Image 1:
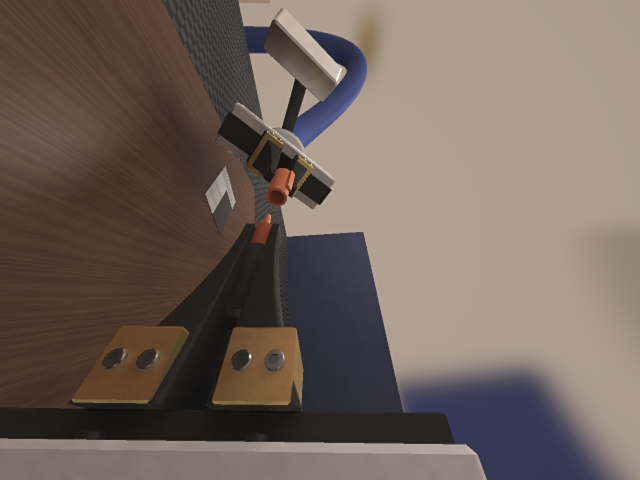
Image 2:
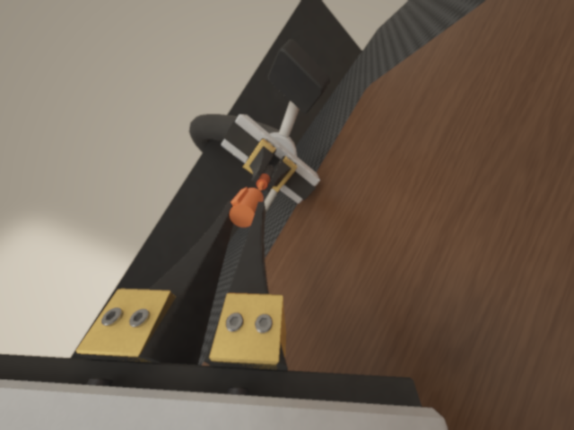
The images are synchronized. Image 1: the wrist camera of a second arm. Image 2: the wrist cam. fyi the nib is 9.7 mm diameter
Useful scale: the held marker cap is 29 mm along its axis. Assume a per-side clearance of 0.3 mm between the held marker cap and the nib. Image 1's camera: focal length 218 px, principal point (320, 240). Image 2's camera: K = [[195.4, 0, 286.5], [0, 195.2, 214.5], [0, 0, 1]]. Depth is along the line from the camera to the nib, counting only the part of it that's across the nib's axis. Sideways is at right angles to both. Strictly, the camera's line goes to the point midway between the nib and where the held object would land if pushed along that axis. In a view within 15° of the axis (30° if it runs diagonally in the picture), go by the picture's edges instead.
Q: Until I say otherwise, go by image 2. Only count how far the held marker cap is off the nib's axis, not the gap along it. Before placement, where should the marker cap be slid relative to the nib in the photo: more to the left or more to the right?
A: It should be slid more to the right.
